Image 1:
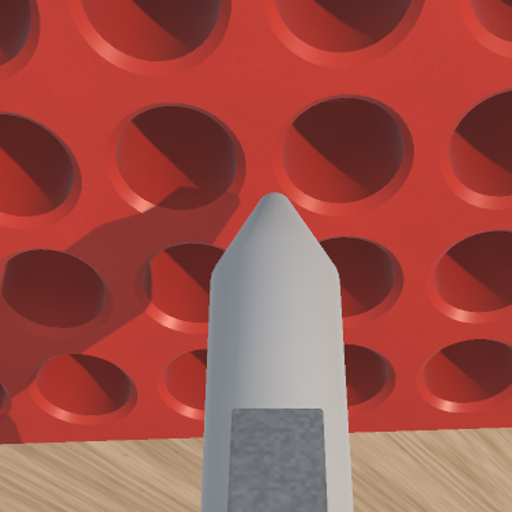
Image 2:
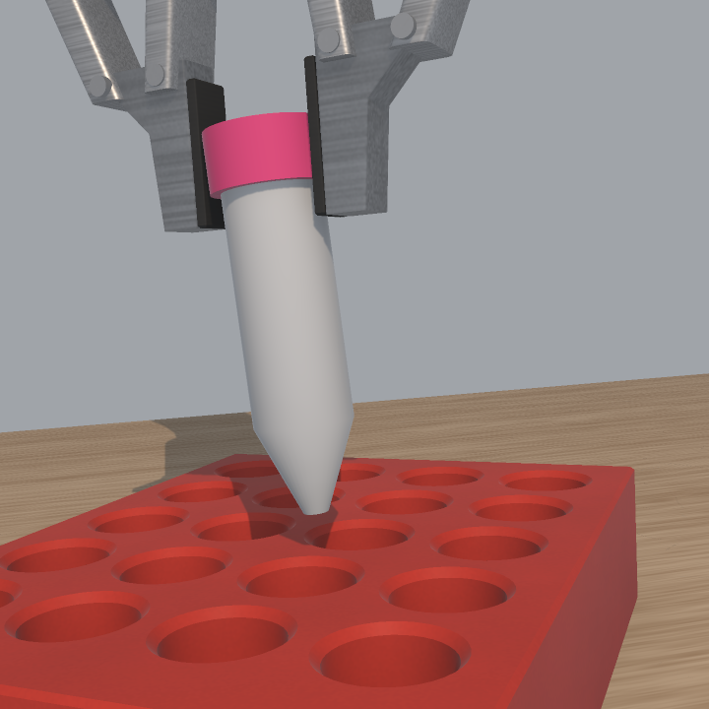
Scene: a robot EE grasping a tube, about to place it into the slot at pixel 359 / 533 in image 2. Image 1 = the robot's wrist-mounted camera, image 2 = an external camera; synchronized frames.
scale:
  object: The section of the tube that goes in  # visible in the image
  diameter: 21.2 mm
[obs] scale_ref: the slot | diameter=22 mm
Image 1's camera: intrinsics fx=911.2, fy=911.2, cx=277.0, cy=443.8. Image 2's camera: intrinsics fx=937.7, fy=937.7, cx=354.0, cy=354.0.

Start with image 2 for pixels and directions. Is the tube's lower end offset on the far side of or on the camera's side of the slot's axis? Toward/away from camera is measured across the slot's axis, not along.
camera's side
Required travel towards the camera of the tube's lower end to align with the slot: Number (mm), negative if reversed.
-15.3
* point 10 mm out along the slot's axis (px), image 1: [172, 200]
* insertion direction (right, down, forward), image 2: [0.05, 0.99, 0.09]
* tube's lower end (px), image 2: [316, 511]
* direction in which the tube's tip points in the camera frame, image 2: [0.13, 0.99, 0.05]
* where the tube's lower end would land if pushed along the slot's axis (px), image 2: [318, 556]
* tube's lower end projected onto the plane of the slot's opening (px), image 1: [274, 171]
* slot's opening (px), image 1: [175, 166]
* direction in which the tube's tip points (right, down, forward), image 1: [-0.01, -0.84, 0.54]
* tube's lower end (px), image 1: [274, 204]
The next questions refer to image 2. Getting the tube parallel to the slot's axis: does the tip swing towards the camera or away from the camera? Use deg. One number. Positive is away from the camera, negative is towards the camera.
2.1
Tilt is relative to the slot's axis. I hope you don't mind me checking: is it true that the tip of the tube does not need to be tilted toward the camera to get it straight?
Yes
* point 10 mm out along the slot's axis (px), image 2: [357, 490]
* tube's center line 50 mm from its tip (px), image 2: [283, 275]
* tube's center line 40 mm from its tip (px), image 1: [276, 388]
